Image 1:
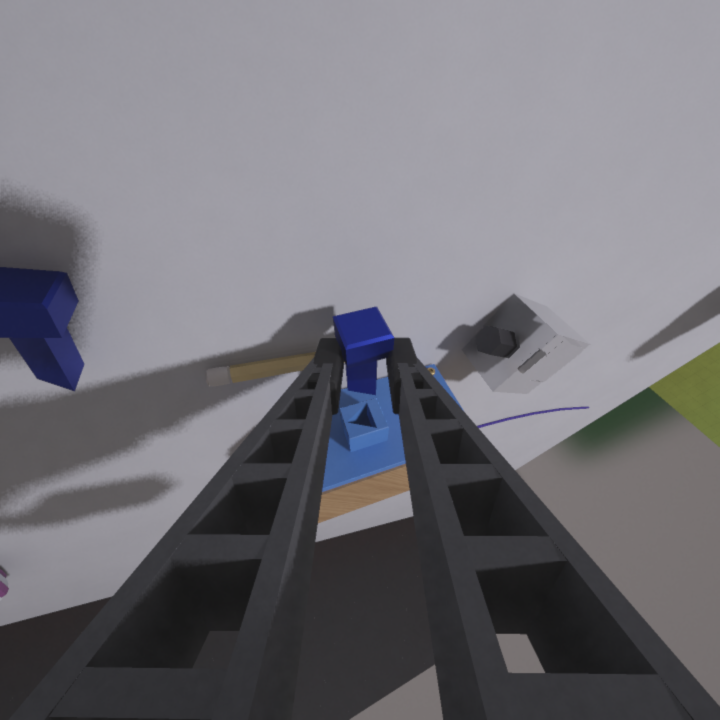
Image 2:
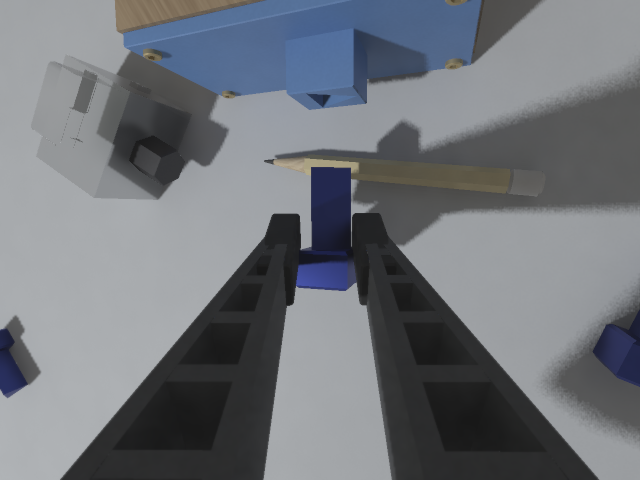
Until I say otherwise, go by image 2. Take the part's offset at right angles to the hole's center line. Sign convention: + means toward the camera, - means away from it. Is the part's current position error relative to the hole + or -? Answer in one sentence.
The error is -.

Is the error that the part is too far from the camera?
Yes
